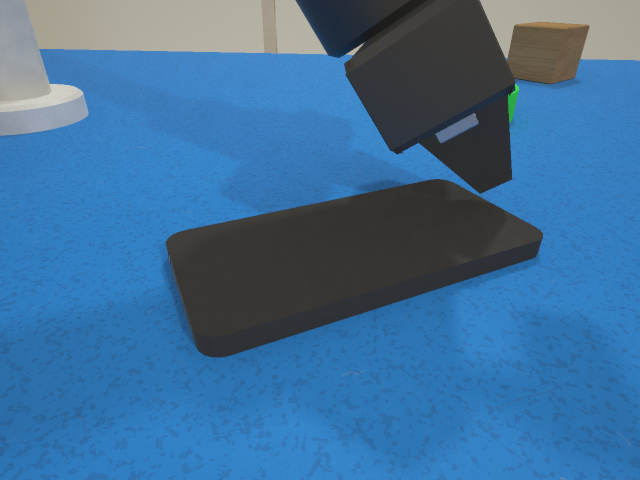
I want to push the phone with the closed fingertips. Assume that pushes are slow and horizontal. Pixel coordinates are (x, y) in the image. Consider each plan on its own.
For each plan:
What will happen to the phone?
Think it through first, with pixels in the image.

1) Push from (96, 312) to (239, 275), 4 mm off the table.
Center of mass: (356, 244)
Looking along the push, its line passes 1 mm right of the center of mass.
That leaves almost no lever to turn it.
Answer: It slides along with almost no turn.

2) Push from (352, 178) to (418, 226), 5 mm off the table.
Center of mass: (356, 244)
Looking along the push, its line passes 32 mm left of the center of mass.
Pushing on the left turns it clockwise.
Answer: It slides, and turns clockwise by about 25° (seen from above).

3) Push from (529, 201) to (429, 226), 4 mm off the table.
Center of mass: (356, 244)
The line of the push goes through the center of mass.
That leaves almost no lever to turn it.
Answer: It slides along with almost no turn.

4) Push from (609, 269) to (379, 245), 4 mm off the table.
Center of mass: (356, 244)
Looking along the push, its line passes 1 mm right of the center of mass.
The fingertip meets that side 53° from head-on, so it slides along it, and the force ends up right of the center of mass.
That turns it counterclockwise.
Answer: It slides, and turns counterclockwise by about 25° (seen from above).

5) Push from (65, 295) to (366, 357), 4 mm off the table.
Center of mass: (356, 244)
Looking along the push, its line passes 61 mm right of the center of mass.
Pushing on the right turns it counterclockwise.
Answer: It slides, and turns counterclockwise by about 35° (seen from above).
